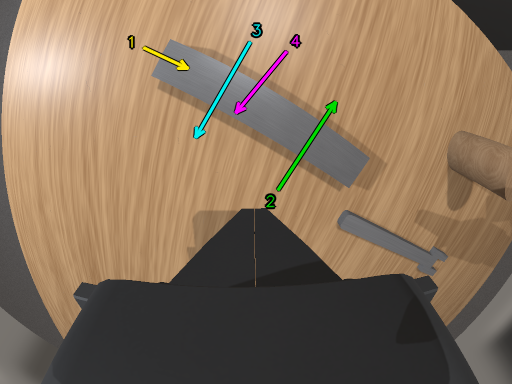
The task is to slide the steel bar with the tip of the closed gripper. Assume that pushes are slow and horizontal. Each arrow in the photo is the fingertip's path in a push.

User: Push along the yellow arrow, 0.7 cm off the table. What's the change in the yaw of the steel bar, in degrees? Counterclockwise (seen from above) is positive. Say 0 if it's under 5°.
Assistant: 0
